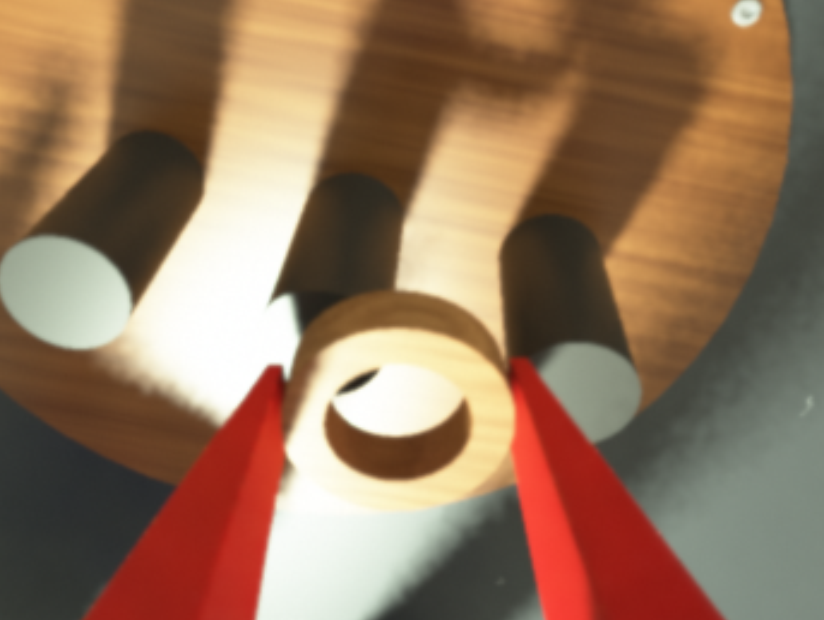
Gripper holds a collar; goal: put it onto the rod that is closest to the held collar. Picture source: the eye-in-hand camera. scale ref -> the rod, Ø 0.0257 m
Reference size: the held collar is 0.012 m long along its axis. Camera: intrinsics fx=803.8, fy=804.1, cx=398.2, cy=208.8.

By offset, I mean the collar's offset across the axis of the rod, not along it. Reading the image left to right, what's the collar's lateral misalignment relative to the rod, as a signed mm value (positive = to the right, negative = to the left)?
+15.5 mm
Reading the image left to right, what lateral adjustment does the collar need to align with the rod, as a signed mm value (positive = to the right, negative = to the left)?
-15.5 mm
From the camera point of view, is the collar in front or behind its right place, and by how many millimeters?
Behind, 1.8 mm
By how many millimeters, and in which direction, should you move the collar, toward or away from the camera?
1.8 mm toward the camera
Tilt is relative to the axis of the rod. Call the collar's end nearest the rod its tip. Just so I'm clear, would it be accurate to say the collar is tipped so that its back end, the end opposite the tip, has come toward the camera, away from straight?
Yes
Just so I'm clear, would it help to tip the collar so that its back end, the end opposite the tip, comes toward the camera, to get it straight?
No
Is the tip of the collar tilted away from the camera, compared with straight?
Yes
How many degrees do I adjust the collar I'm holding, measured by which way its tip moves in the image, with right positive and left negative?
4.4°
